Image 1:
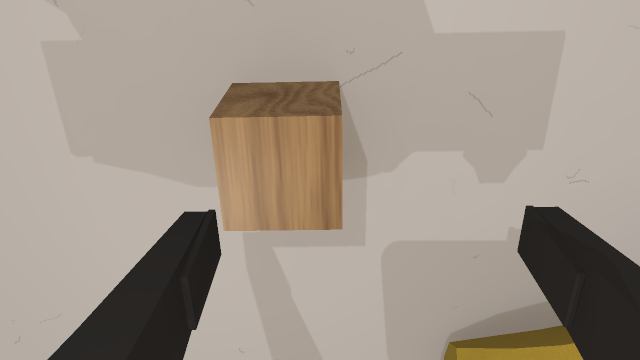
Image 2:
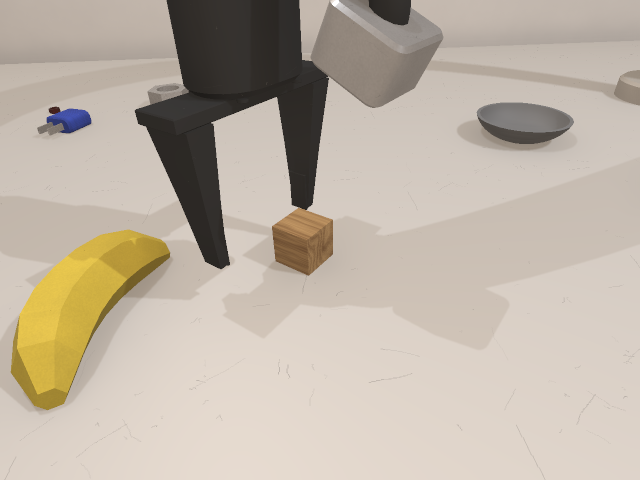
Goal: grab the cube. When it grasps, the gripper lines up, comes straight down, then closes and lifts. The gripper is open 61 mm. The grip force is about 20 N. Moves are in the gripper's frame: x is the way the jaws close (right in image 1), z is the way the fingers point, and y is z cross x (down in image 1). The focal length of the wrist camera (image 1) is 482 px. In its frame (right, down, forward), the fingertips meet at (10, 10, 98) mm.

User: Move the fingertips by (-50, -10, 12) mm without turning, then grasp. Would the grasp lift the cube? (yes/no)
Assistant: no
